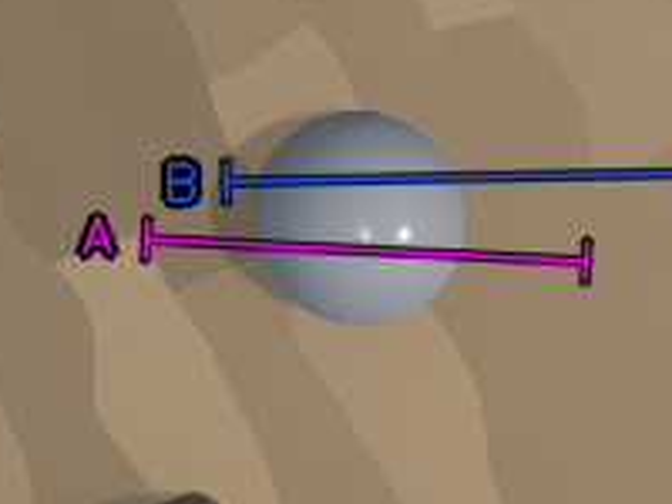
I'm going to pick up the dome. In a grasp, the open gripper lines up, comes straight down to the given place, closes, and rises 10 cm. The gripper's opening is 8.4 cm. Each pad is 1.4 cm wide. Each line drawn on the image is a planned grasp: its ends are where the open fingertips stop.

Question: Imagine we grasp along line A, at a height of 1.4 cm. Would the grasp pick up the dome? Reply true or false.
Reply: false
